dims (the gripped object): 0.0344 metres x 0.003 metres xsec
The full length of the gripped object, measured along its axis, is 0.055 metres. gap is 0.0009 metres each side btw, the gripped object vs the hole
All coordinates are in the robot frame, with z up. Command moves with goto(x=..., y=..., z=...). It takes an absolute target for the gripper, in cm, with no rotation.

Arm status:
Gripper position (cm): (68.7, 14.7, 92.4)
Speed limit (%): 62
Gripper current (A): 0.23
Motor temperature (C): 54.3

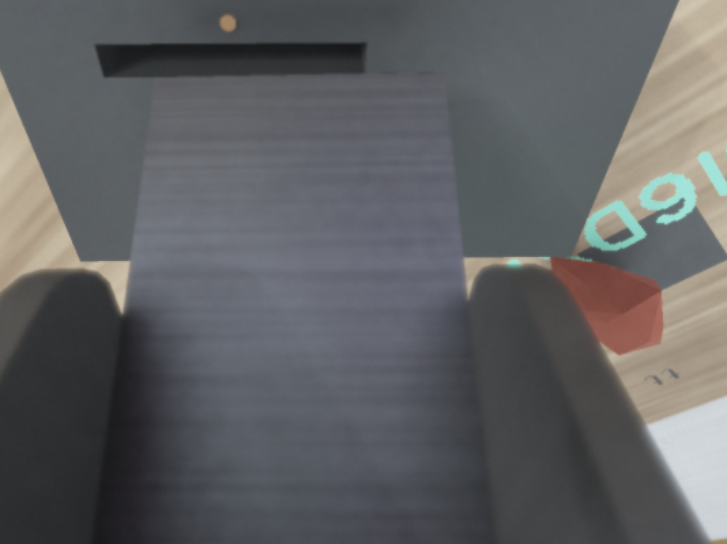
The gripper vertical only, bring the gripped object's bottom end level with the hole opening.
goto(x=68.7, y=14.7, z=91.5)
